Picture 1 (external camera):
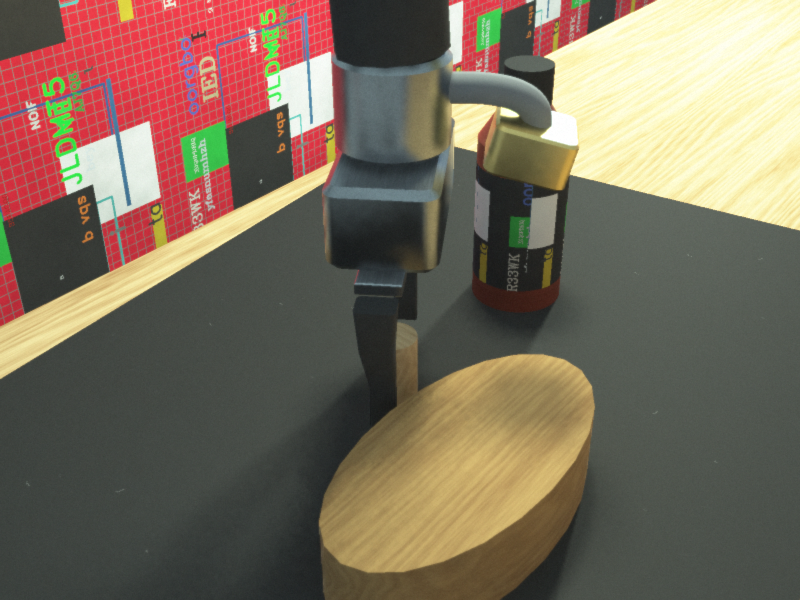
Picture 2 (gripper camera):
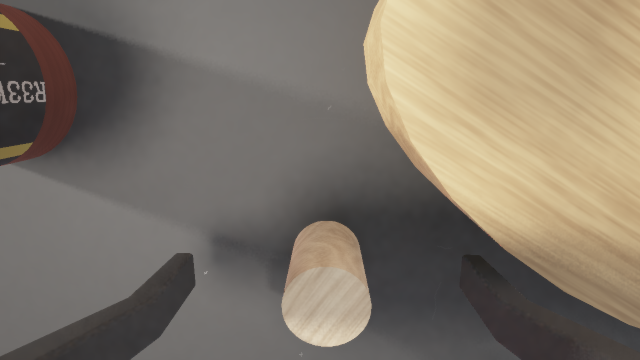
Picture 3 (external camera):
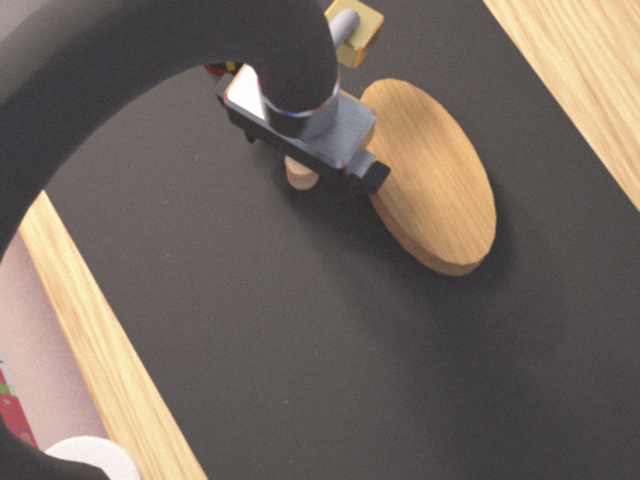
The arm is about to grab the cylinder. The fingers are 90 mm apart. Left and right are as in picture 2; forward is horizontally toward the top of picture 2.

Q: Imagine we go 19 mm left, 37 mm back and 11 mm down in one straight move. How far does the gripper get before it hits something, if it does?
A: All the way
